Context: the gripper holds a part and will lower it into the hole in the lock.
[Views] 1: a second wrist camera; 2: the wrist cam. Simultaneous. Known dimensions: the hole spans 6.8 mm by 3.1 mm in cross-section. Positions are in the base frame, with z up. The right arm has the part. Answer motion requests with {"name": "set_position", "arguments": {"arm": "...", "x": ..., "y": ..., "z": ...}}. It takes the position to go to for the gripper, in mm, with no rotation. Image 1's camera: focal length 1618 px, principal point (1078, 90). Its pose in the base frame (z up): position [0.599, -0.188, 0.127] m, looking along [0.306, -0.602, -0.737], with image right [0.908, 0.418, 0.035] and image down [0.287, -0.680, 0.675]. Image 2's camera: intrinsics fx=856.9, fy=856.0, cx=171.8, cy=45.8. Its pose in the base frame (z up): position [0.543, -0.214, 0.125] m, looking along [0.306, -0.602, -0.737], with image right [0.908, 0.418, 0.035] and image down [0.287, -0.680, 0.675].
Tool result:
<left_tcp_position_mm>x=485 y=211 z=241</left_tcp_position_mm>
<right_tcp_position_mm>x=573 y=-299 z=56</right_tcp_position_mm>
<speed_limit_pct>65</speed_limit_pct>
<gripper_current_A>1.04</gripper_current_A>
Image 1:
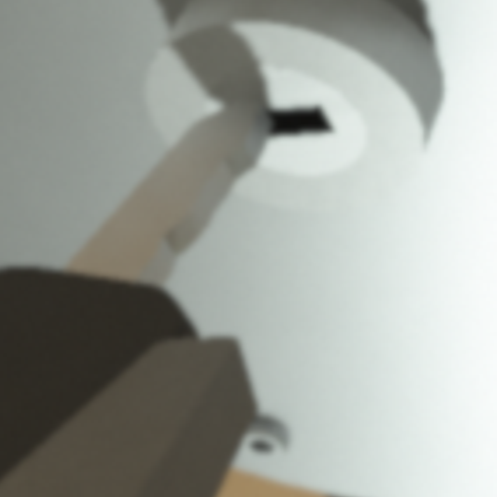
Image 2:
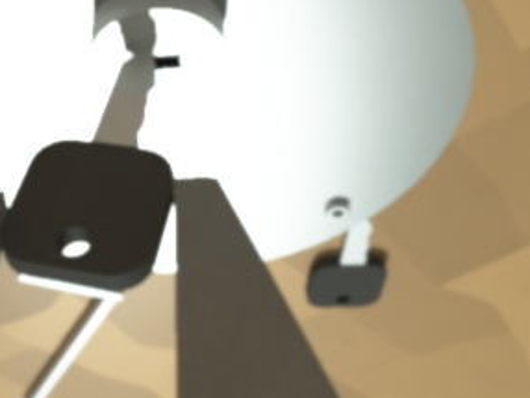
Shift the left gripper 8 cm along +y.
{"name": "set_position", "arguments": {"arm": "left", "x": 485, "y": 291, "z": 241}}
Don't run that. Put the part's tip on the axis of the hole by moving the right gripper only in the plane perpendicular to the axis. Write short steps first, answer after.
Now at x=573 y=-299 z=56
Move by x=2 y=-1 z=0
x: 573 + 2 = 575
y: -299 - 1 = -300
z: 56 + 0 = 56
Answer: {"name": "set_position", "arguments": {"arm": "right", "x": 575, "y": -300, "z": 56}}
